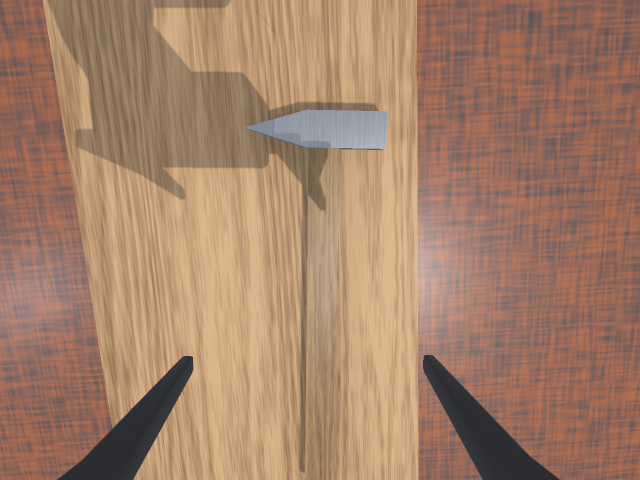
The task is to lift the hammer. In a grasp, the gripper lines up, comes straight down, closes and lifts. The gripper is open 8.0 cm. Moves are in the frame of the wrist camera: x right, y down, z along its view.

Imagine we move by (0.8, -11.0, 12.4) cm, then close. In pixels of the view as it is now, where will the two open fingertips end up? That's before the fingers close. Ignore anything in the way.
(264, 136) and (386, 137)

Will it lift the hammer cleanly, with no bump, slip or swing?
No
